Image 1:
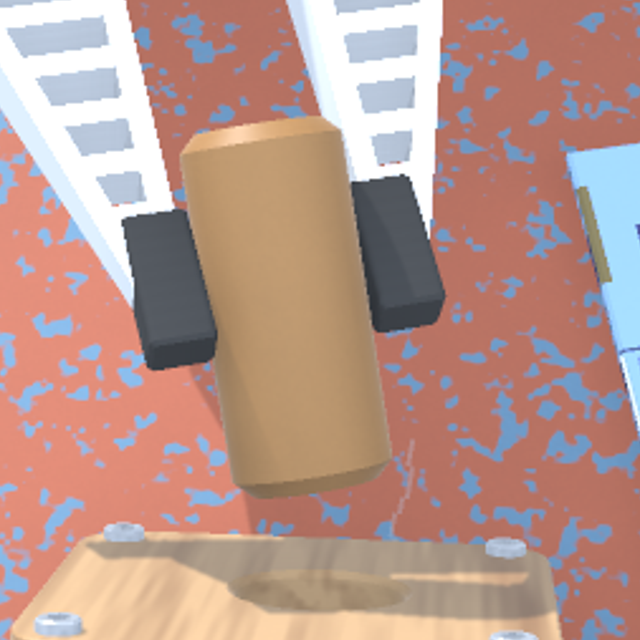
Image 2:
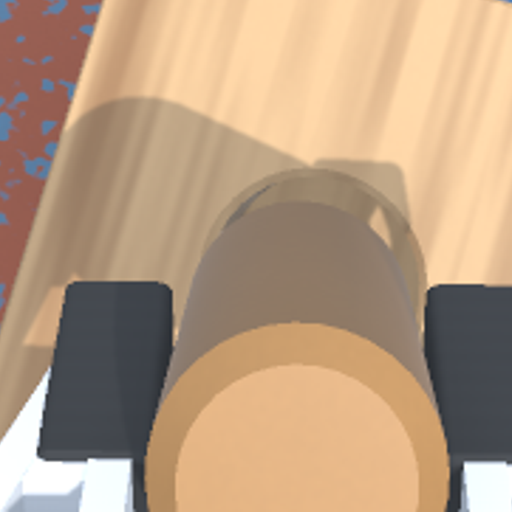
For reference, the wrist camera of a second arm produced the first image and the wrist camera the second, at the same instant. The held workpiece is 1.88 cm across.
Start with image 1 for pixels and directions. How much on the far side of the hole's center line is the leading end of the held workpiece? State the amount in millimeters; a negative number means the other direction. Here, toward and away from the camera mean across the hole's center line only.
-0.2
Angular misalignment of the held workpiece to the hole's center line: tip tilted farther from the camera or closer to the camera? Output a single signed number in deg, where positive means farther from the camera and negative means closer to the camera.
-4
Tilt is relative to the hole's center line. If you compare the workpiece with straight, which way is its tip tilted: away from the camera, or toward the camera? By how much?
Toward the camera, 4 degrees
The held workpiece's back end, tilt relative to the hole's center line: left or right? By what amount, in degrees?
left, 11°
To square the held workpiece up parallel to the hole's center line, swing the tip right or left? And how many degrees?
left, 11°
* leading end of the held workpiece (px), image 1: [315, 486]
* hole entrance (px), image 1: [319, 589]
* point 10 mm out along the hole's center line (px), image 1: [322, 505]
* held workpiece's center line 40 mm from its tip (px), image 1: [260, 143]
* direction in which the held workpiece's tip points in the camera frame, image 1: [0.15, 0.98, 0.09]
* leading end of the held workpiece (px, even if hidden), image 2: [298, 305]
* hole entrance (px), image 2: [311, 286]
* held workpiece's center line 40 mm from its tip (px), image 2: [297, 474]
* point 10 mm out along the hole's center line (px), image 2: [292, 301]
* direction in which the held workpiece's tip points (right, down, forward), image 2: [0.00, 0.02, 1.00]
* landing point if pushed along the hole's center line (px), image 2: [320, 286]
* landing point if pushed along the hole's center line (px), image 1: [312, 589]
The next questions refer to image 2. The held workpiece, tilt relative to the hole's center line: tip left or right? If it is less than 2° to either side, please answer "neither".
left
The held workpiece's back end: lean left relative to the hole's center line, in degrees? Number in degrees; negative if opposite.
-9
